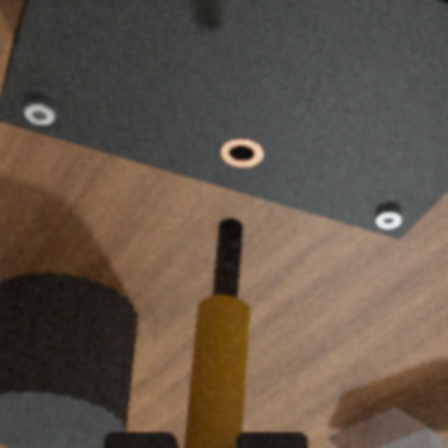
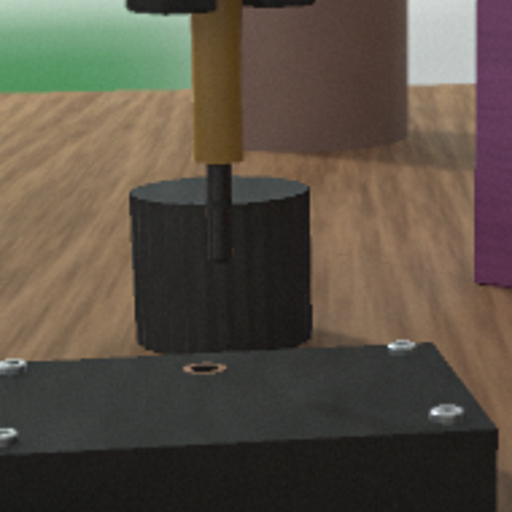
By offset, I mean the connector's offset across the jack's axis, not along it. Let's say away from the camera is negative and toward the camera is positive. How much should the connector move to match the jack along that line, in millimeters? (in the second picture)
-3.9 mm

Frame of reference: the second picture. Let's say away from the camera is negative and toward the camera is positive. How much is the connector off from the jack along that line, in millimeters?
+3.9 mm

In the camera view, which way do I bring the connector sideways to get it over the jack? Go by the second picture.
To the left
